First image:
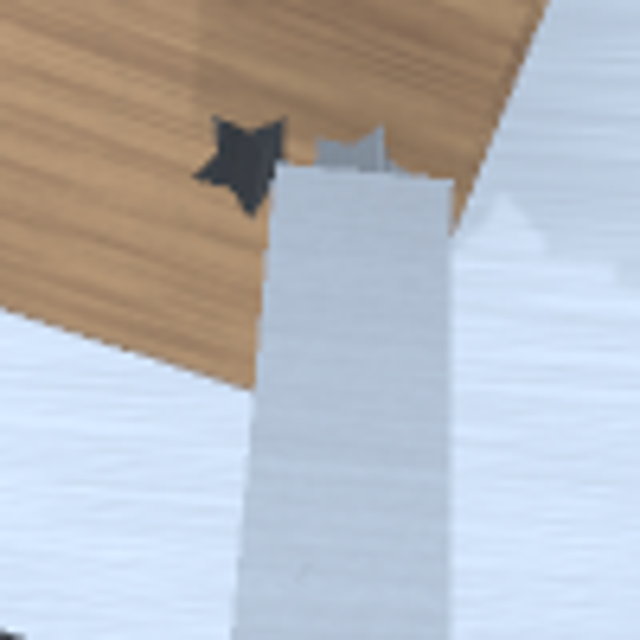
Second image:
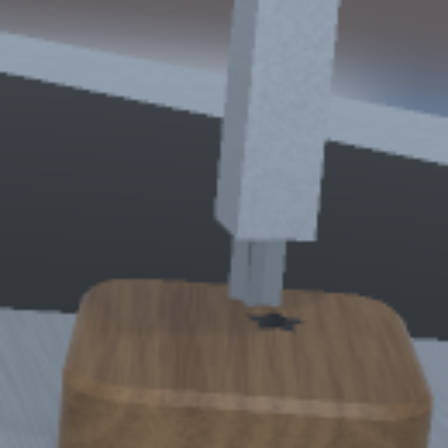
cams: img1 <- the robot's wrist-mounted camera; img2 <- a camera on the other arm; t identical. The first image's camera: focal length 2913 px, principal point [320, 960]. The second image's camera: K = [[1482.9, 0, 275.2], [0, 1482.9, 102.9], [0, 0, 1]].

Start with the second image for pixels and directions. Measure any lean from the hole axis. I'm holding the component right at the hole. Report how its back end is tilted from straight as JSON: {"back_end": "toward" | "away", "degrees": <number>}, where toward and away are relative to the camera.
{"back_end": "away", "degrees": 2}
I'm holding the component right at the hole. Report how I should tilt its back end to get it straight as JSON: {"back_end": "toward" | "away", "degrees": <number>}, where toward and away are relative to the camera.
{"back_end": "toward", "degrees": 2}
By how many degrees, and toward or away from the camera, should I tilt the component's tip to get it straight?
2 degrees, away from the camera.
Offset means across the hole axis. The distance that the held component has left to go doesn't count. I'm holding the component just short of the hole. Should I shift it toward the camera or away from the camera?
I should shift it toward the camera.
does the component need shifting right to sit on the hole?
yes
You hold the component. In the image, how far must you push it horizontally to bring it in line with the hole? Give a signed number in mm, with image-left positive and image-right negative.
-2.1 mm
